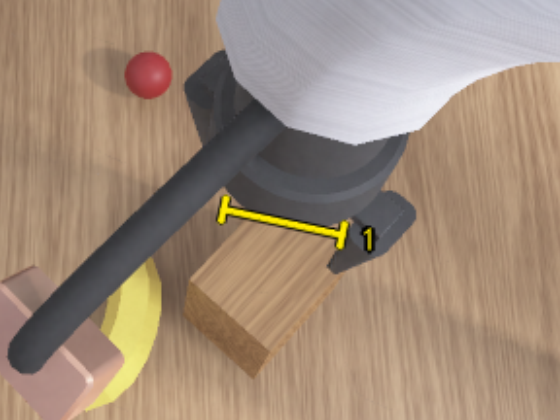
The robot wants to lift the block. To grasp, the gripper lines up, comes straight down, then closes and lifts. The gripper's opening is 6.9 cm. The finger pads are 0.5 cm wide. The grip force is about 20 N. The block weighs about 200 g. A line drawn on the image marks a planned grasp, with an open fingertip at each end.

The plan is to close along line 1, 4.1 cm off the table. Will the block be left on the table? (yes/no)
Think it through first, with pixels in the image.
Open fingertips: (223, 209) and (342, 235)
Way in: clear.
The fingers overlap it by 4.1 cm from their tips.
They meet a corner or a slope.
That's too steep for friction to hold.
Answer: yes
